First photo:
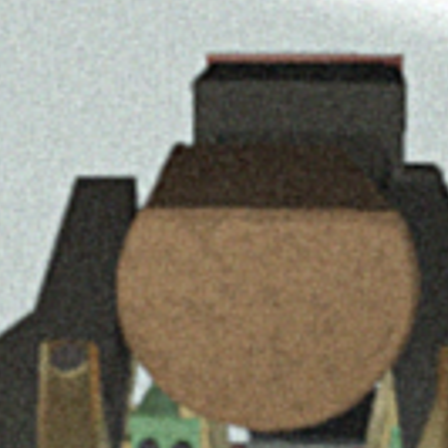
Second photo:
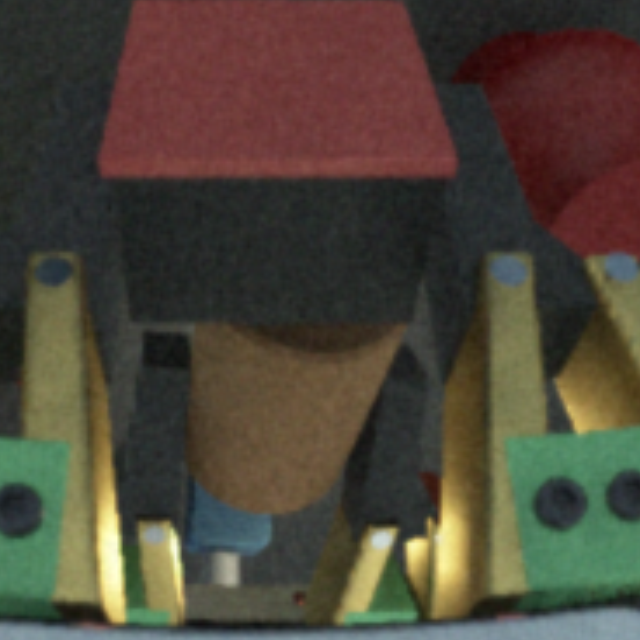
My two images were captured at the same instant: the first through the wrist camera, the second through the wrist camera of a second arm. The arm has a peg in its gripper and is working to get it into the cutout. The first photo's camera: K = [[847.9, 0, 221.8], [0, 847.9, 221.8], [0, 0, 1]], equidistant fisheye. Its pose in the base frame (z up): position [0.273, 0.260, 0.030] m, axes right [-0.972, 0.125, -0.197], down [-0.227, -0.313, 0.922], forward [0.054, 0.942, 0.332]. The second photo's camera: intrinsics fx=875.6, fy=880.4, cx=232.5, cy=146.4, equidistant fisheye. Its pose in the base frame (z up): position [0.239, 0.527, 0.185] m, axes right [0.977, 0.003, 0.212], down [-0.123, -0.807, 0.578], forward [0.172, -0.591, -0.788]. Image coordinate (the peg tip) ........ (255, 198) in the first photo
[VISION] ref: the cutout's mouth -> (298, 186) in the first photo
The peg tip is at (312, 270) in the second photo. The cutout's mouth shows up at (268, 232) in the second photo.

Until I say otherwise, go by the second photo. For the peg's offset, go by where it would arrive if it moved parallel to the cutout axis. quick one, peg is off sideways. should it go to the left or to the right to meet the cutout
to the left

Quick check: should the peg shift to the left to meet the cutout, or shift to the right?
It should shift to the left.

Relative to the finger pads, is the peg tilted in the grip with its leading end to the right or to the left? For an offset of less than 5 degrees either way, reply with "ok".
ok

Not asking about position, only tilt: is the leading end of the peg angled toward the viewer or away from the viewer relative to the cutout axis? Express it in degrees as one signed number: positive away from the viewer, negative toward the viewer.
-5
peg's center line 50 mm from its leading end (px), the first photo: (265, 271)
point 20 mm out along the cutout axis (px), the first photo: (294, 217)
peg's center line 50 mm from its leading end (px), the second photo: (270, 416)
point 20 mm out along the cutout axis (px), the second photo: (266, 313)
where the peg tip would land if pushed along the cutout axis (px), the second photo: (316, 232)
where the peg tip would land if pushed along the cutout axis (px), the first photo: (259, 185)

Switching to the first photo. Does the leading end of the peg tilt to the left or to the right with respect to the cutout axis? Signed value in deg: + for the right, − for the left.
-6

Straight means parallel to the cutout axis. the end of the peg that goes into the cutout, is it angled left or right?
left
